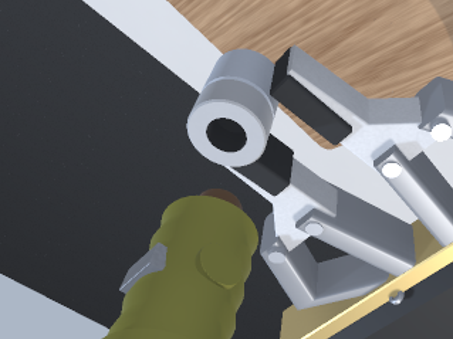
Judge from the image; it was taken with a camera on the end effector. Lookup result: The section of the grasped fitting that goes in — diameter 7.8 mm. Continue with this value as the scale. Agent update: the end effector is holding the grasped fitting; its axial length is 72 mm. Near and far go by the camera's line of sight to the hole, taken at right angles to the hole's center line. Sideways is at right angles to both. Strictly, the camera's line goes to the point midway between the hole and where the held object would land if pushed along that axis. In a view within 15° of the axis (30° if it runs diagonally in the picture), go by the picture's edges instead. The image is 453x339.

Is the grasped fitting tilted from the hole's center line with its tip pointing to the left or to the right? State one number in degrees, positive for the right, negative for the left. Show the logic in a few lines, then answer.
Tip at (220, 205)
30 mm back along its center line: (172, 338)
If it were straight, that would be at (172, 338)
The difference has a component of 0.0 px to the left
At about 7.42 px/mm, that's 0.0 / 7.42 = 0.0 mm
Its back end leans asin(0.0 / 30) = 0° that way
=> 0

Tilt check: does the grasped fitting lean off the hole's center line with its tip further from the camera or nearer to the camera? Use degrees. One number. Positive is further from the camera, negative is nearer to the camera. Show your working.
If it were straight, the grasped fitting would be seen about 42° from end-on
It's seen about 42° from end-on
Its back end leans 42 - 42 = 0°
=> 0

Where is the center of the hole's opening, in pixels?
(226, 135)

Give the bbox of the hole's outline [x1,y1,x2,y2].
[206, 117, 246, 152]

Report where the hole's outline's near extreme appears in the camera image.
(232, 119)

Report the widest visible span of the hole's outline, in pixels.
42 px

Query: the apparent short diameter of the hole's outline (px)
32 px

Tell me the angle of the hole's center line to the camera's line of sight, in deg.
36 degrees

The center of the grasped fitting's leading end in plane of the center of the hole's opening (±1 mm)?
No

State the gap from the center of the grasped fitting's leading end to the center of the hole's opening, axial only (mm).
20.2 mm

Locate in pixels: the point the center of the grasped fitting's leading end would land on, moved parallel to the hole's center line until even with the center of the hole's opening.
(242, 142)
